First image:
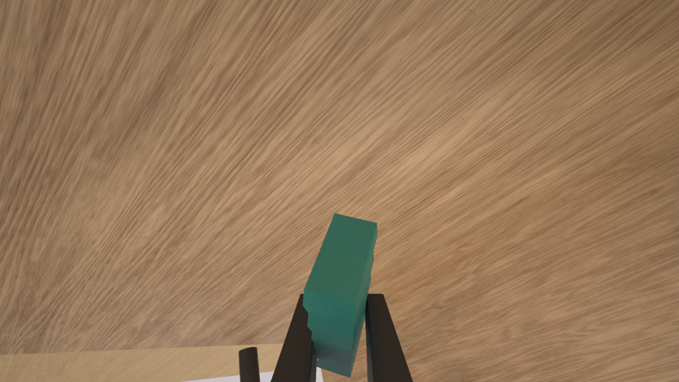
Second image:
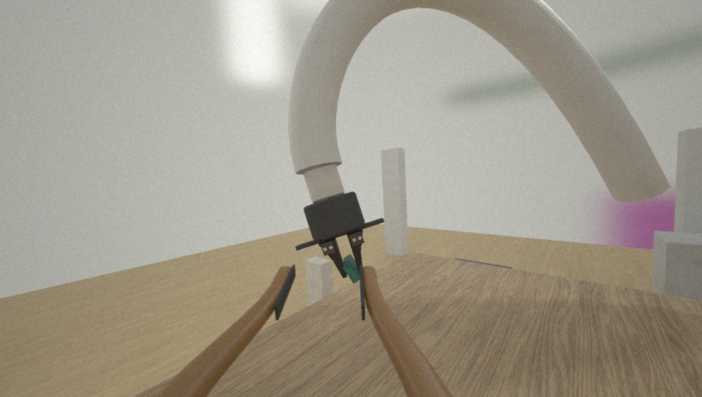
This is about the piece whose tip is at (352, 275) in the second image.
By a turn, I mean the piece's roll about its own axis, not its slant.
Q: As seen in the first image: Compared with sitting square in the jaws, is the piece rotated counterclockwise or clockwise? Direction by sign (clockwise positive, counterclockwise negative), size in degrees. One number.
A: +16
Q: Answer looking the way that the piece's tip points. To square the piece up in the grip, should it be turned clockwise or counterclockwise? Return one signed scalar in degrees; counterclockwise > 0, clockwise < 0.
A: +16
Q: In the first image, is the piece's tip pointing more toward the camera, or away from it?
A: Away
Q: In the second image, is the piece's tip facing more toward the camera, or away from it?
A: Toward
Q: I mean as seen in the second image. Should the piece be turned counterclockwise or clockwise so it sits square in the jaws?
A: Clockwise
